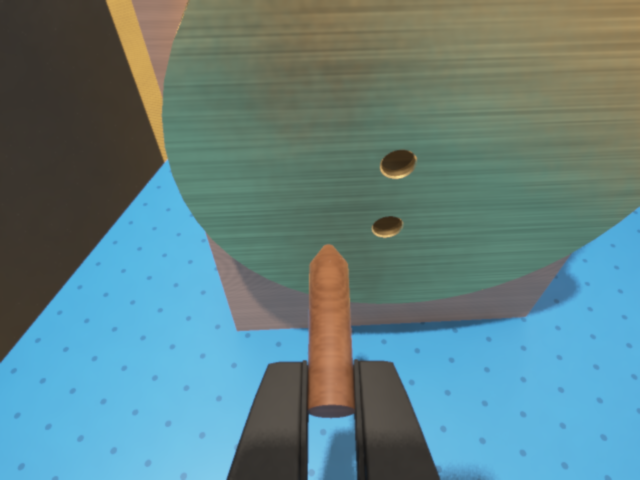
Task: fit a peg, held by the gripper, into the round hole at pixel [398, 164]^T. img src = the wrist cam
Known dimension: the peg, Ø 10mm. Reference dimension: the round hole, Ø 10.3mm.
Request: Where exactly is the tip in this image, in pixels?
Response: (328, 247)

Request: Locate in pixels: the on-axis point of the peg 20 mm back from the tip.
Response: (329, 315)

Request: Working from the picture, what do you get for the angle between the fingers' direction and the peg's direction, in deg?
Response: 0

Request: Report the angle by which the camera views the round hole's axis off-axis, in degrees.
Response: 42

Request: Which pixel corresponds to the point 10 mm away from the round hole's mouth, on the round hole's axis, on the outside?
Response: (404, 187)

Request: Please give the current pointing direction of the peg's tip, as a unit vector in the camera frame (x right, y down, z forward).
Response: [0.00, -0.80, 0.60]

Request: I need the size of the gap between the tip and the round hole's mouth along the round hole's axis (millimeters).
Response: 27.0

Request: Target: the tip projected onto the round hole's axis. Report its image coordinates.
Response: (416, 232)

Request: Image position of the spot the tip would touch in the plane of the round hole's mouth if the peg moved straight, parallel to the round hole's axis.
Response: (322, 179)

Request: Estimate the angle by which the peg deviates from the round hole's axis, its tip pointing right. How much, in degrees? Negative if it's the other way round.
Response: 3

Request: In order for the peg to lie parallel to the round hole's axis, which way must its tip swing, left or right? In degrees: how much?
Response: 3 deg left

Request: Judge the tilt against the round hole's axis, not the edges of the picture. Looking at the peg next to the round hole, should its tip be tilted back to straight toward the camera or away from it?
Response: Its tip should be tilted back away from the camera.

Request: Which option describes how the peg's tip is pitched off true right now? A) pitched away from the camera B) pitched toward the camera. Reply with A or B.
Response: B

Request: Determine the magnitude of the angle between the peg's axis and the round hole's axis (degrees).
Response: 4
